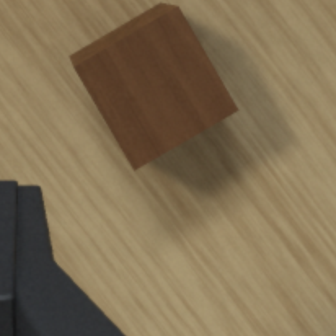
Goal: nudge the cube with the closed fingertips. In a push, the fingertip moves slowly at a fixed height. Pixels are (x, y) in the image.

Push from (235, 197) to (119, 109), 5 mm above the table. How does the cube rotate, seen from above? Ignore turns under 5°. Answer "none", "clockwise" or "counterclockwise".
clockwise
